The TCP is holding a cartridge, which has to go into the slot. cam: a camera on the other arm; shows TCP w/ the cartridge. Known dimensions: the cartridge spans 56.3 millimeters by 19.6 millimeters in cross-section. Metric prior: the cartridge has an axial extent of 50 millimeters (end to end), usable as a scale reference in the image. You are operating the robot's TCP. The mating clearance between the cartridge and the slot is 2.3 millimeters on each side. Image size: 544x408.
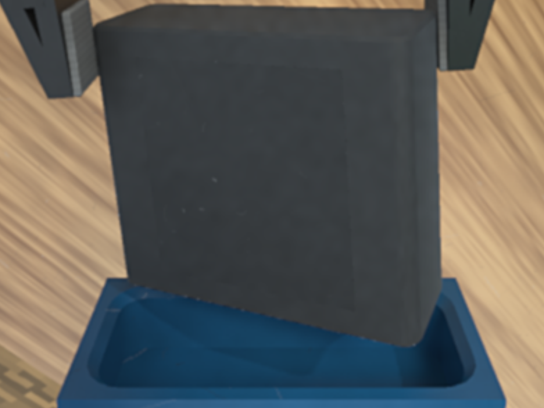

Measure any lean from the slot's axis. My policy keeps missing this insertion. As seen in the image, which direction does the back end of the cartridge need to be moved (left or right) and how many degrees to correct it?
Right, 4 degrees

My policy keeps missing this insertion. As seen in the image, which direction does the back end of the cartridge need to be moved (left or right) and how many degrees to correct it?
Right, 4 degrees

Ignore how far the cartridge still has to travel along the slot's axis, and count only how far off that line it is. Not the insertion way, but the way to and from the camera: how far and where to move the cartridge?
6.0 mm closer to the camera

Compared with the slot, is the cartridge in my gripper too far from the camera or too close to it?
It's too far from the camera.

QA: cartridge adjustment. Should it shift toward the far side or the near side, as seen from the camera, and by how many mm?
Near side, 6.0 mm

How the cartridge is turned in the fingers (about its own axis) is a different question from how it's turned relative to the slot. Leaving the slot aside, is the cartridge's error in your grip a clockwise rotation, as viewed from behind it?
Yes

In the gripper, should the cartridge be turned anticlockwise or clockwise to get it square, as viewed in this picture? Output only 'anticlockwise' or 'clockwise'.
anticlockwise

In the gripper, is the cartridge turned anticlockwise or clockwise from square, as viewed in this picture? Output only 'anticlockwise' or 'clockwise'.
clockwise

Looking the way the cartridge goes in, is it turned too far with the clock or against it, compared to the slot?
With it

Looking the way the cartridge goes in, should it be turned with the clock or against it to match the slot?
Against it
